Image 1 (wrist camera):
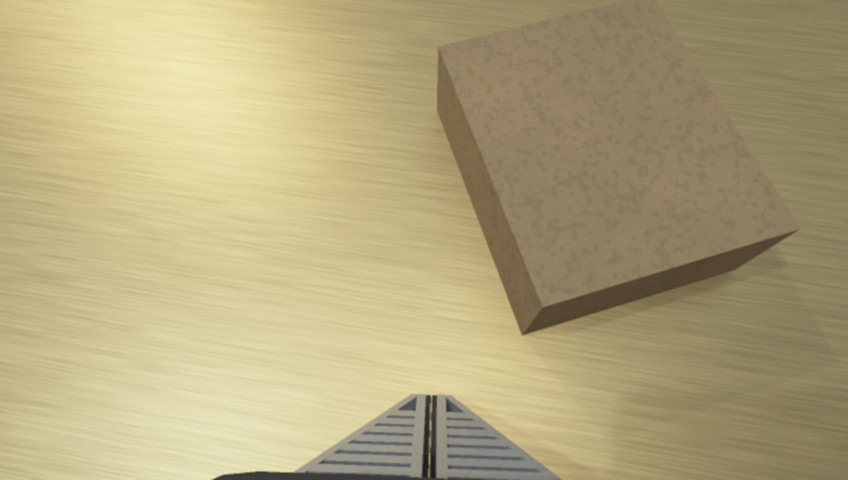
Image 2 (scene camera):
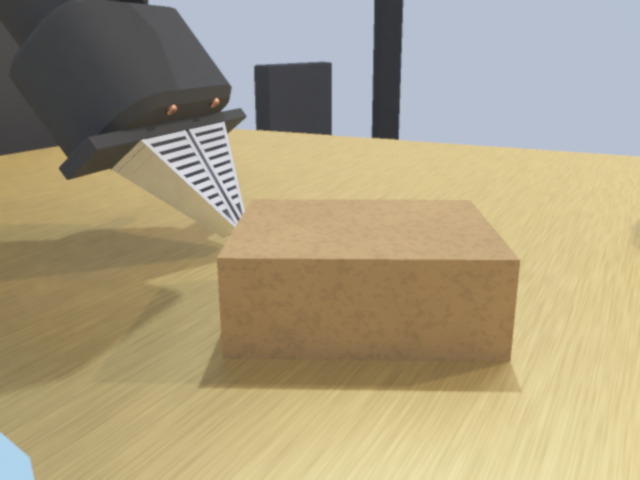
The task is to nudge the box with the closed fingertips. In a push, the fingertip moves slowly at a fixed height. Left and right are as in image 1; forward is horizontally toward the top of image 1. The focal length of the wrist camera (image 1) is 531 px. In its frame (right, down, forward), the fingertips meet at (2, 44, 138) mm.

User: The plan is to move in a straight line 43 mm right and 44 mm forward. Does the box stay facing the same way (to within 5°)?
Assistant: No

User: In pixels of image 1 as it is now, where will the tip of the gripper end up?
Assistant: (577, 250)

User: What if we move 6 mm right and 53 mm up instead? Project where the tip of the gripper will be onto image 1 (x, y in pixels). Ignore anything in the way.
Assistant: (470, 379)

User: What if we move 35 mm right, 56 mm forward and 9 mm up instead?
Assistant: (554, 200)

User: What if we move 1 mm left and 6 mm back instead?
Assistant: (425, 432)

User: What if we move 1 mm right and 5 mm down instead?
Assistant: (432, 410)
